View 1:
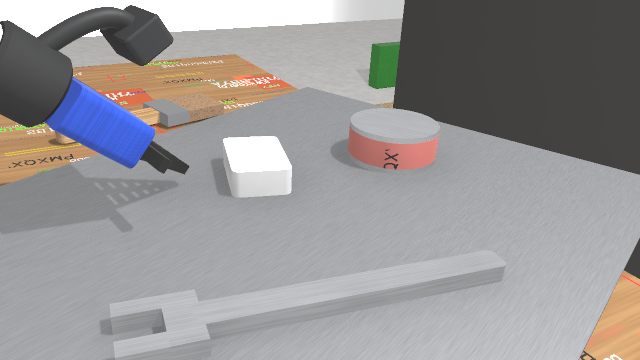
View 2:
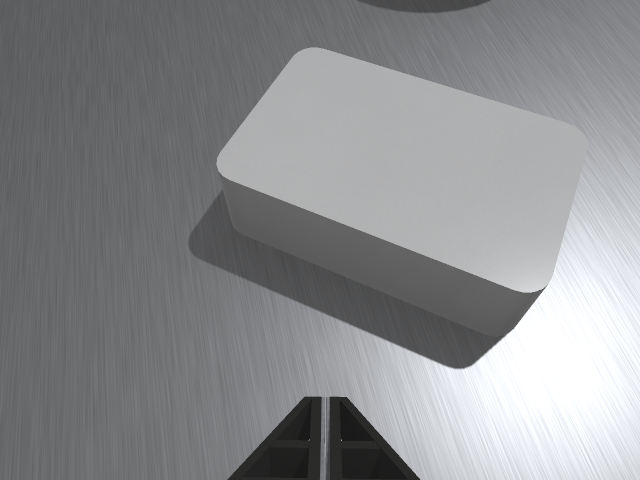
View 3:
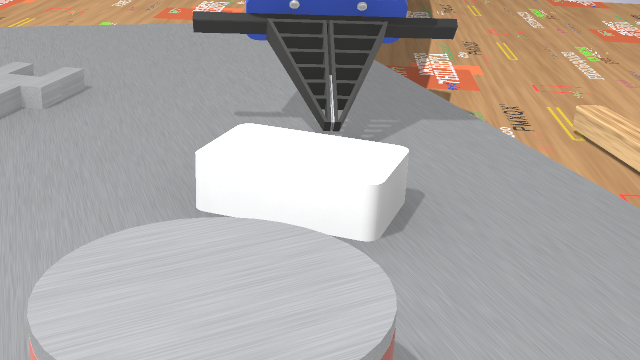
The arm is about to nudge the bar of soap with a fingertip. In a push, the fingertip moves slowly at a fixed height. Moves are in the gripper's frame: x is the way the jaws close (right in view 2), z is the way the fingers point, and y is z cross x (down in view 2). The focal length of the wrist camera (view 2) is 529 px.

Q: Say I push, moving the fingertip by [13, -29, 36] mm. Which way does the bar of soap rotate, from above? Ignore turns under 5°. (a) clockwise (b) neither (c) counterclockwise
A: b

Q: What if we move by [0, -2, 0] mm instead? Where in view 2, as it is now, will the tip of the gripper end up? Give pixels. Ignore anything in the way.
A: [325, 407]
